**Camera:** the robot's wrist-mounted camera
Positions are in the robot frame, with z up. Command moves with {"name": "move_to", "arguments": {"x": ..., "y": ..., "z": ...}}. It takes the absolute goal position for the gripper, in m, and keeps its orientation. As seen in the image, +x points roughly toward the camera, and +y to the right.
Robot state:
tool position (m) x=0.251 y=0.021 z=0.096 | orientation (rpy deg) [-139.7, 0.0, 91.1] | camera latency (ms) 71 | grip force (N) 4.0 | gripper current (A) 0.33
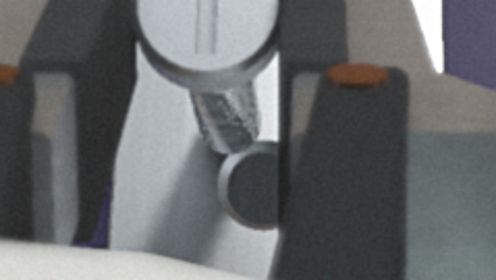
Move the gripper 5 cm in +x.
{"name": "move_to", "arguments": {"x": 0.301, "y": 0.021, "z": 0.096}}
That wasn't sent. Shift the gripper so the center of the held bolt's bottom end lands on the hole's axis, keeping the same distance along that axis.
{"name": "move_to", "arguments": {"x": 0.258, "y": 0.025, "z": 0.096}}
